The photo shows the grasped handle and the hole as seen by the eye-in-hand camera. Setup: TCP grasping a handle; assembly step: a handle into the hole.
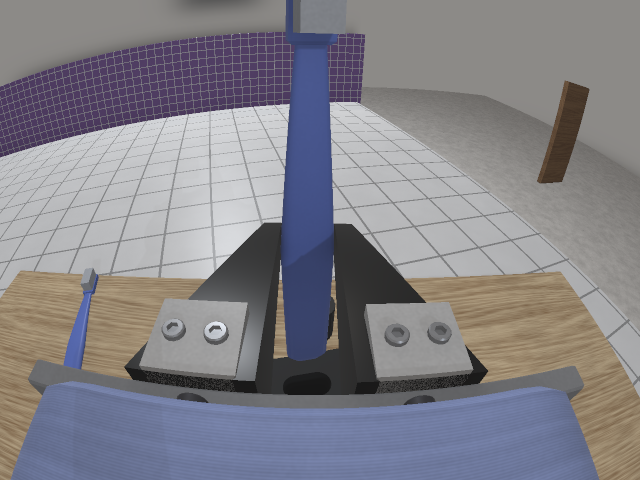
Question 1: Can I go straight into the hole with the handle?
Yes. It's lined up and straight, so push it straight in.

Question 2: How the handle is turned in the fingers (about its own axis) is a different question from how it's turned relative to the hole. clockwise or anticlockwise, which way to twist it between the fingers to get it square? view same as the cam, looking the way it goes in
clockwise

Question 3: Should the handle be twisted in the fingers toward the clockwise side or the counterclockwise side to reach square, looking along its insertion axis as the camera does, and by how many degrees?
the clockwise side, 12 degrees
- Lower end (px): (306, 356)
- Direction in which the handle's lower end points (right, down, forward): [-0.02, 0.80, 0.60]
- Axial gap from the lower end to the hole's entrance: 23 mm
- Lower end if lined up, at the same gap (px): (307, 359)
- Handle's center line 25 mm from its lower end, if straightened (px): (307, 318)
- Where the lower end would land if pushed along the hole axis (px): (306, 381)
